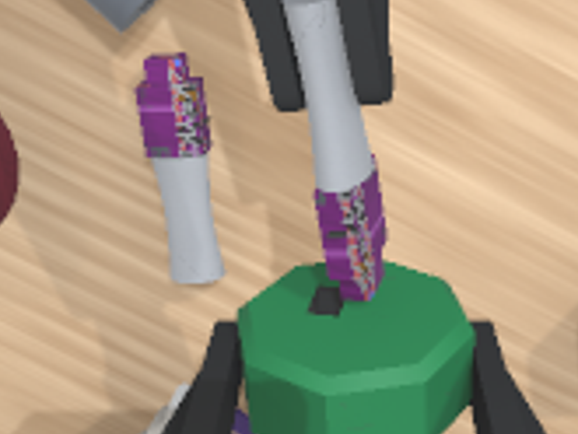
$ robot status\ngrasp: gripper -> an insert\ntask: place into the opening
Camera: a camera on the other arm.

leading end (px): [363, 287]
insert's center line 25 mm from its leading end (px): [342, 160]
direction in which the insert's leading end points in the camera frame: [0.15, 0.88, 0.45]
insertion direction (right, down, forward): [0.03, 0.89, 0.45]
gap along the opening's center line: 2.2 mm
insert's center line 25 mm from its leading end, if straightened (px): [360, 158]
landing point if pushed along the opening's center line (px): [364, 298]
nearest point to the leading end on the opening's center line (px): [327, 290]
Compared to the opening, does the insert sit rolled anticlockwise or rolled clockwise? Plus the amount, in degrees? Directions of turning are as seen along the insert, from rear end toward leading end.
Hard to tell from this view: somewhere between 18 deg clockwise and 13 deg anticlockwise. A closer look or another angle would help.
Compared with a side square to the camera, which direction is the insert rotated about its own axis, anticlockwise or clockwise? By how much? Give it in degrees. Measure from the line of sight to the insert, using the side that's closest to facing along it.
Unclear from this view: probably between 28 deg clockwise and 3 deg anticlockwise. I'd look again from closer, or from another side.
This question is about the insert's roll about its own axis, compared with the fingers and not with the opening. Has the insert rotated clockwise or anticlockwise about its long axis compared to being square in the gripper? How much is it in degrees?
Can't tell exactly from this view: somewhere between 27 deg clockwise and 5 deg anticlockwise. I'd look again from closer, or from another side.
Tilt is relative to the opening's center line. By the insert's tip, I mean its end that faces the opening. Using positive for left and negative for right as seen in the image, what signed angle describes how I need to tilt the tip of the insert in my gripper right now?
7°
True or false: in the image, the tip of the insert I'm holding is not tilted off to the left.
True
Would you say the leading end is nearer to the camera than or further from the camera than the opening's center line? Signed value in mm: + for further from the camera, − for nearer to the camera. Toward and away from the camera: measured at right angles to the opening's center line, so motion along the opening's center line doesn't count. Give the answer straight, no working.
0.4
